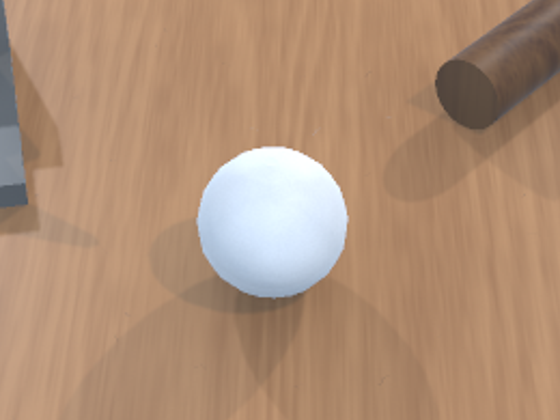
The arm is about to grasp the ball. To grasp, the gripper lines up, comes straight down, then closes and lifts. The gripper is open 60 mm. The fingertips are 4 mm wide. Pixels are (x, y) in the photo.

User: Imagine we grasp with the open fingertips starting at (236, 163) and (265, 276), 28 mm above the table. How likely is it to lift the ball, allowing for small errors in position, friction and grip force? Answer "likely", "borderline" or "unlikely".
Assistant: likely
